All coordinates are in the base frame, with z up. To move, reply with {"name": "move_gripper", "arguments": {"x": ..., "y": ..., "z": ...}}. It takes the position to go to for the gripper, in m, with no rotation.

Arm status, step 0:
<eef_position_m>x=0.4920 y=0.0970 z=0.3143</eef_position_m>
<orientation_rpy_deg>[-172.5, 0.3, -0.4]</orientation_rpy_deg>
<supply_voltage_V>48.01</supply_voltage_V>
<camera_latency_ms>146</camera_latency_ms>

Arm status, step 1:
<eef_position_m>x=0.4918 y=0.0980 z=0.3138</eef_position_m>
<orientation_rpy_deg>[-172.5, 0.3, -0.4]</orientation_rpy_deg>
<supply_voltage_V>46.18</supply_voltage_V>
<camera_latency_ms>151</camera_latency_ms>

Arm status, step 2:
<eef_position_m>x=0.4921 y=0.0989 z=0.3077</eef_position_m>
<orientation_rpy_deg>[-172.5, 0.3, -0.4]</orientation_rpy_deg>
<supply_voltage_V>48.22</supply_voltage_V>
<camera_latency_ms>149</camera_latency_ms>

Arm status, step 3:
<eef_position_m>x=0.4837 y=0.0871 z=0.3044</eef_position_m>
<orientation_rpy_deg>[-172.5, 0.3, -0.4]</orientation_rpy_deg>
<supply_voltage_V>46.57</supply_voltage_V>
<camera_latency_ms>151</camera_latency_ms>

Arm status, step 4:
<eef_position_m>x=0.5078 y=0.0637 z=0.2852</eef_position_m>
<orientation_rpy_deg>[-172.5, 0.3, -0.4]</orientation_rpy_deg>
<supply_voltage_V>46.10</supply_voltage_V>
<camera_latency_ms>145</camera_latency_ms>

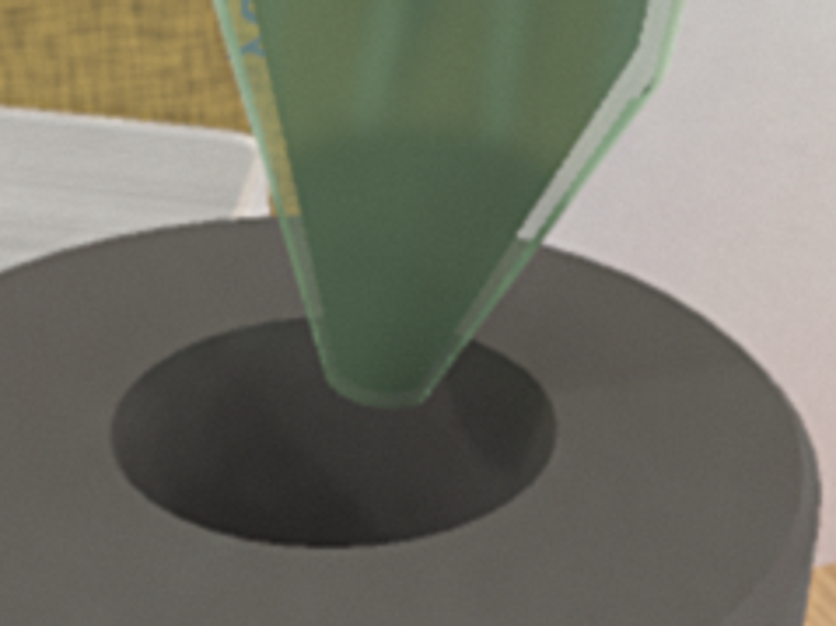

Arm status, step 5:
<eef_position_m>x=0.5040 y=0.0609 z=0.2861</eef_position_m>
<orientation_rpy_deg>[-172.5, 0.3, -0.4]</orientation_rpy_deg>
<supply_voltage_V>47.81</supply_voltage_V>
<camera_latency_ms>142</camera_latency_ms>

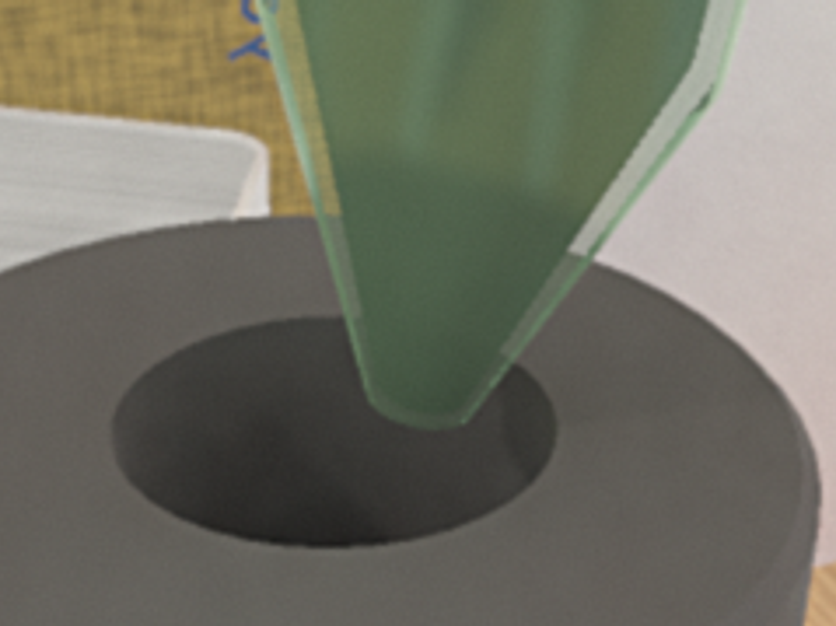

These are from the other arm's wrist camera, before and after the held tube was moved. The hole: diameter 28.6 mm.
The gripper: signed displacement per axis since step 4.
x=-0.0038 y=-0.0028 z=0.0009
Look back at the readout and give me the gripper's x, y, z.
x=0.5040 y=0.0609 z=0.2861
